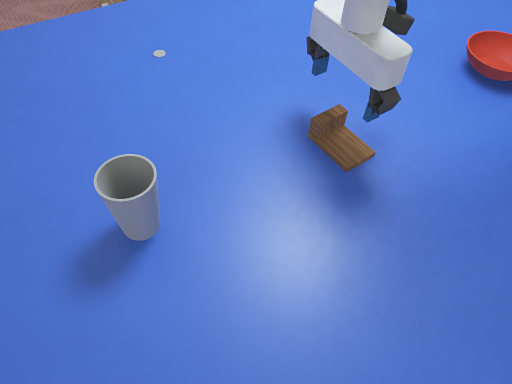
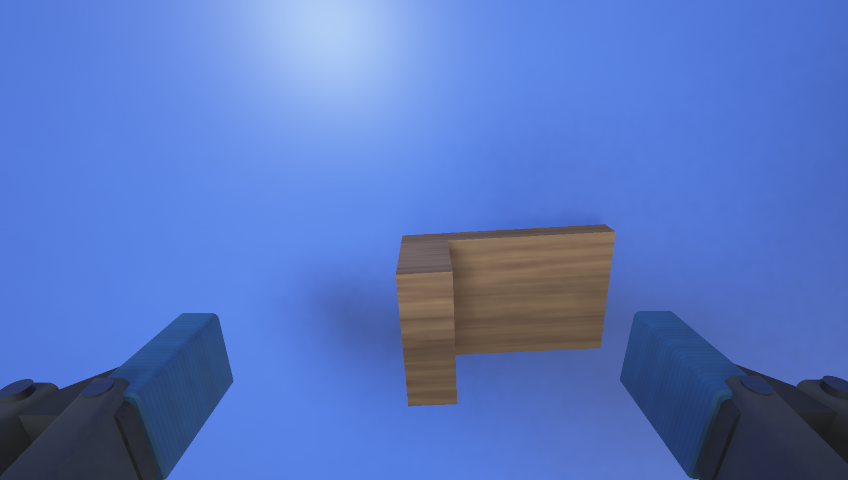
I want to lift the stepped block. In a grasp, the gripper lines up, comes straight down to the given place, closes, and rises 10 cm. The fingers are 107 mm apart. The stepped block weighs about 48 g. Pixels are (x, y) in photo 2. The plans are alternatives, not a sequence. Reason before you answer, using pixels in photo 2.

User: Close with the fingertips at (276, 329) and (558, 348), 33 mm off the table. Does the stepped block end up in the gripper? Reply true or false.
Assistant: Way in: clear.
The fingers overlap it by 6 mm from their tips.
Width at the pads: 21 mm
Once gripped, the pads press on it head-on.
Weight: about 48 g
Center of mass: (475, 303), 21 mm horizontally from the middle of where it's gripped
The pads can hold that.
Answer: true

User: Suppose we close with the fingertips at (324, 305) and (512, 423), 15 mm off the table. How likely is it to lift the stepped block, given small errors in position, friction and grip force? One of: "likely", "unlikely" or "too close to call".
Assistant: Way in: clear.
The fingers overlap it by 24 mm from their tips.
They meet a corner or a slope.
That's too steep for friction to hold.
Answer: unlikely

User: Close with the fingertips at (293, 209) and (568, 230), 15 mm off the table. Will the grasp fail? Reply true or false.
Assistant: Way in: clear.
The fingers overlap it by 22 mm from their tips.
They only catch its edge, so the first finger pushes it aside.
Answer: true
